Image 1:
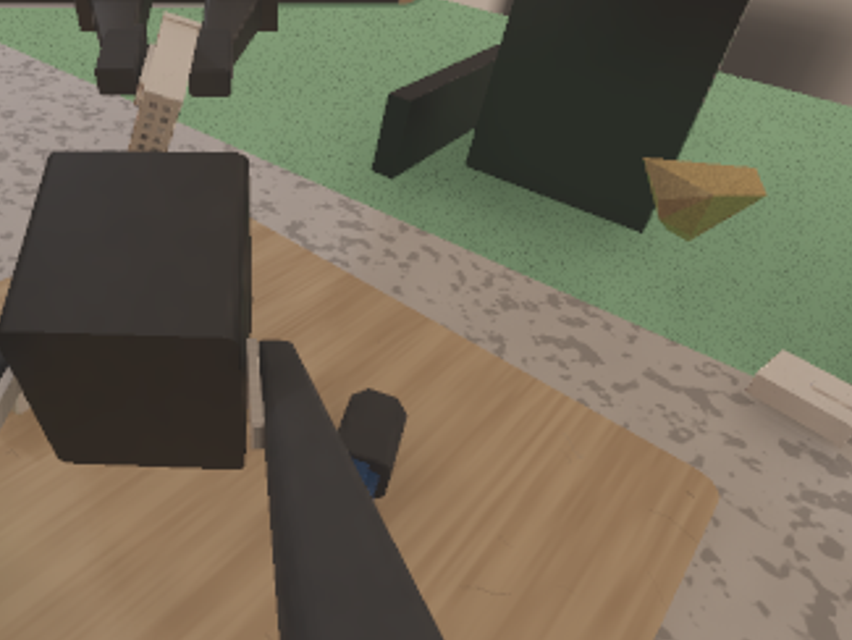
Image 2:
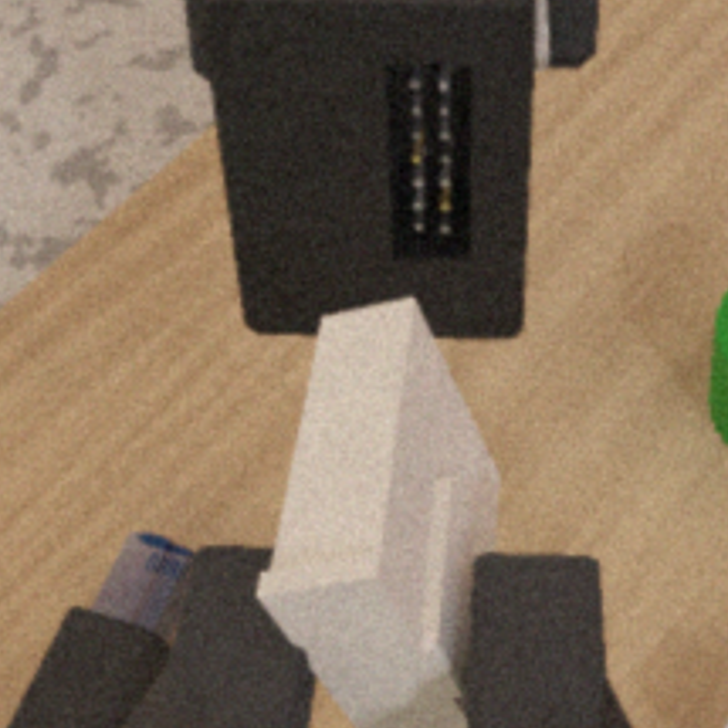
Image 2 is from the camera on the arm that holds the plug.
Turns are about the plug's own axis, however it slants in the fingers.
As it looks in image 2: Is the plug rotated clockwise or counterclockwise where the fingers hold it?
counterclockwise
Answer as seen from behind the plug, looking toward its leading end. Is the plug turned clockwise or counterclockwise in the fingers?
counterclockwise
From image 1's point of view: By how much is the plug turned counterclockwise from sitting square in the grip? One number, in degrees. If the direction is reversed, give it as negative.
-19
